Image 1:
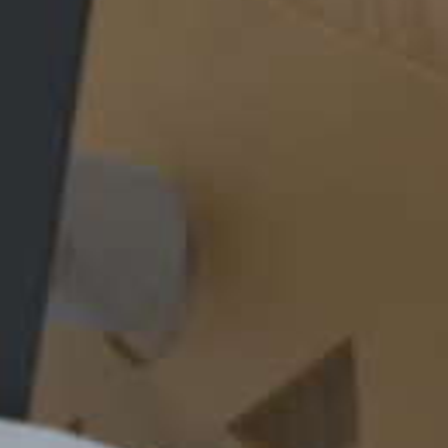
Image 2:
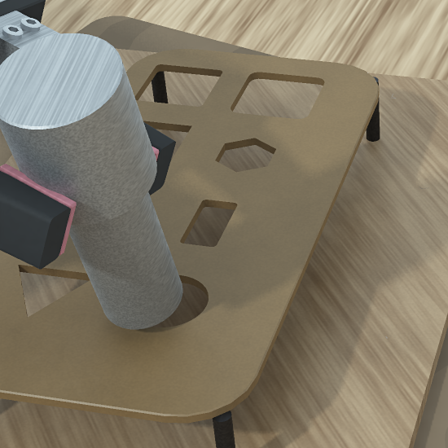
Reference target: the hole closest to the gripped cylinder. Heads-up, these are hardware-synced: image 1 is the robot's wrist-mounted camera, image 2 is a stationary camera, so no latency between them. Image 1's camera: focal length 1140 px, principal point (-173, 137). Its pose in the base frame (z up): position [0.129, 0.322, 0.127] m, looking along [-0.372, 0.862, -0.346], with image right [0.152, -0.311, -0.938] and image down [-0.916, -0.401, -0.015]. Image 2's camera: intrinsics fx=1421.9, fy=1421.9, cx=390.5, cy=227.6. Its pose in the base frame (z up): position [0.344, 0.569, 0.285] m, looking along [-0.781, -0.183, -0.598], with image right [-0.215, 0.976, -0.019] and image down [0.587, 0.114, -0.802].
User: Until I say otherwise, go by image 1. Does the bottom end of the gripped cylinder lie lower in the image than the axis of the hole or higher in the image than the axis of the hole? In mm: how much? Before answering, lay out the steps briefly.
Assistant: Tip at (132, 251), hole at (136, 281)
Gap along the axis ≈ 5.0 mm
Pushed straight in, it lands at (164, 250)
Its miss has a component of 30.3 px up in the image
Scale that way ≈ 7.41 px/mm
Offset = 30.3 / 7.41 = 4.1 mm
So: higher, 4.1 mm
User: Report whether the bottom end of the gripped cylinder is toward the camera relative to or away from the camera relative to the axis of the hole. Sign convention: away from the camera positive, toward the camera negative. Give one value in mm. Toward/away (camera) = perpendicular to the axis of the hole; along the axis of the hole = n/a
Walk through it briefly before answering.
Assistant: Image 1: tip at (132, 251), hole at (136, 281)
Image 2: tip at (144, 300), hole at (167, 300)
Let g be the gap along the axis, d the offset away from image 1's camera, and s the offset downward in image 1
s ≈ -4.1 mm
In image 1 it looks 0.2 mm out along the axis: 0.82 g + 0.58 d + 0.01 s = 0.2
In image 2 it looks -6.1 mm across the axis (right is positive): 0.99 d - 0.1 s = -6.1
Solving: g = 4.9 mm, d = -6.6 mm
So: -6.6
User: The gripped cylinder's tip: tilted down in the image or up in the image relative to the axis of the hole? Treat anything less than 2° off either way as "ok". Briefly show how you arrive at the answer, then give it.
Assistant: Tip at (132, 251)
10 mm back along its center line: (75, 238)
If it were straight, that would be at (67, 252)
The difference has a component of 14.4 px up in the image
At about 7.82 px/mm, that's 14.4 / 7.82 = 1.8 mm
Its rear end leans asin(1.8 / 10) = 10° that way, so its tip points down in the image
So: down
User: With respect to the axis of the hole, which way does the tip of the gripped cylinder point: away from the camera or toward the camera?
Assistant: away
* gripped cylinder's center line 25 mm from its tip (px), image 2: (121, 242)
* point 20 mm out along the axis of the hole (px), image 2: (158, 243)
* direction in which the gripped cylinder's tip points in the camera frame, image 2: [0.11, 0.64, 0.76]
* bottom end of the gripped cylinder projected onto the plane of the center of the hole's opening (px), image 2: (146, 314)
